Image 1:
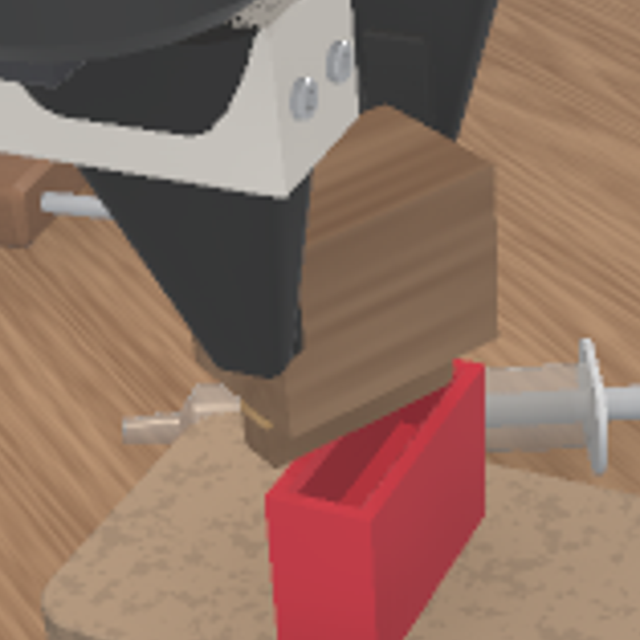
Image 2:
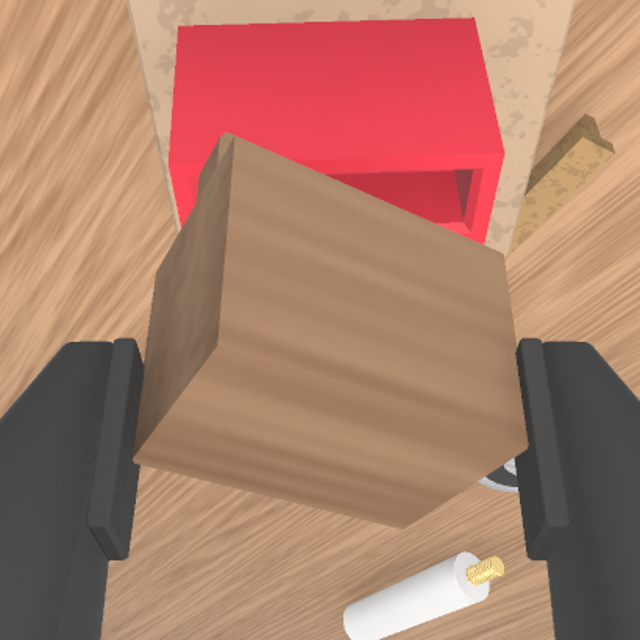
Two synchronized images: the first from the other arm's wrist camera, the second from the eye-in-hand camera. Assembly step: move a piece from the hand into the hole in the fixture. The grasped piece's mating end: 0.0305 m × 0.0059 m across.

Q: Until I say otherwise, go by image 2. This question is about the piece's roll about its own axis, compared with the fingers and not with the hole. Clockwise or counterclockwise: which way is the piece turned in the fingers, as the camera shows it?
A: clockwise

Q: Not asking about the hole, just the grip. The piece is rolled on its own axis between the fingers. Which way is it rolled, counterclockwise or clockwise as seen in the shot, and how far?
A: Clockwise, 30°

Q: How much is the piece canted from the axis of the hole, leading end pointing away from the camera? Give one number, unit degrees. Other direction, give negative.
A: 0

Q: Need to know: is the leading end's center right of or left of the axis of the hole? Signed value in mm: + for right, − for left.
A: -1

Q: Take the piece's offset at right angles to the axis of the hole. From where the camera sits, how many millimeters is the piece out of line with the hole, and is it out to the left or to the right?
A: 1 mm, to the left

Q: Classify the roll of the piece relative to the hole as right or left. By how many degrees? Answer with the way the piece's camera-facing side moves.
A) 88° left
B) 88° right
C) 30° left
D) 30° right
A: D

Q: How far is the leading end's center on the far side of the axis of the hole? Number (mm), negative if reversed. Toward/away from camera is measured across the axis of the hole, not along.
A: -3

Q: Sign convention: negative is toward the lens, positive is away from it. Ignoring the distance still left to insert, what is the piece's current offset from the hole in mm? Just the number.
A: -3
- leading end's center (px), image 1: (351, 416)
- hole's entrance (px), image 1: (379, 427)
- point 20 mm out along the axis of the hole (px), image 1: (373, 298)
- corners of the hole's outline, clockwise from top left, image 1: (398, 359), (456, 371), (358, 502), (295, 488)
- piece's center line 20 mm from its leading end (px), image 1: (341, 289)
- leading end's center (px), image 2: (327, 196)
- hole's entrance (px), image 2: (336, 206)
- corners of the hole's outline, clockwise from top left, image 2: (198, 183), (474, 174), (464, 227), (207, 236)
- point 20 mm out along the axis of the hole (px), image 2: (345, 333)
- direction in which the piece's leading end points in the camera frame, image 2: [0.00, -0.86, 0.51]
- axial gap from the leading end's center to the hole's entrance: 2 mm
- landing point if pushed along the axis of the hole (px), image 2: (326, 186)
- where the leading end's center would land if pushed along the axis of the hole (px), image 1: (352, 427)

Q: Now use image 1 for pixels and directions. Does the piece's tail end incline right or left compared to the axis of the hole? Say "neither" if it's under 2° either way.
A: neither
